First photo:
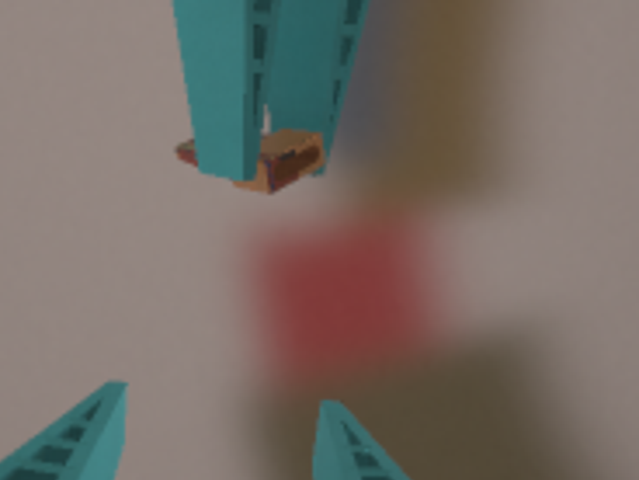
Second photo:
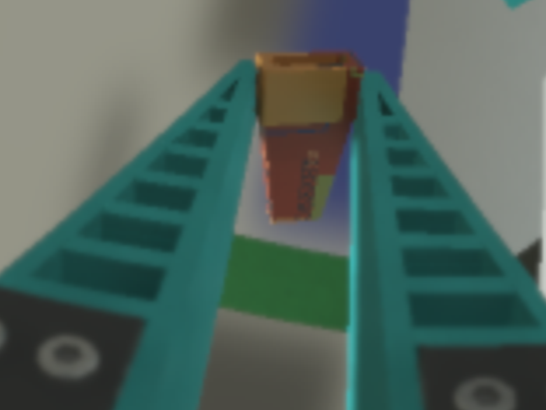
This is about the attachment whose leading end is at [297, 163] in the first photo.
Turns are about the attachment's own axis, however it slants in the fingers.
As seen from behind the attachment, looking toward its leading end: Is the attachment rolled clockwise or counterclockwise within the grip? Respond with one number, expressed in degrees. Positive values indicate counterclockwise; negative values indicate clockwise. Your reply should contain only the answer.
-18

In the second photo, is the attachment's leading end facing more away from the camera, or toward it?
toward

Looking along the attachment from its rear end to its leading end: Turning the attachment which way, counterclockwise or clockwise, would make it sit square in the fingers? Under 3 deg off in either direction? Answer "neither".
counterclockwise

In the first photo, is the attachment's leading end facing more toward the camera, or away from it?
toward

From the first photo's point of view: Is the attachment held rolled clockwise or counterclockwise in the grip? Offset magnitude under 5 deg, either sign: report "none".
counterclockwise
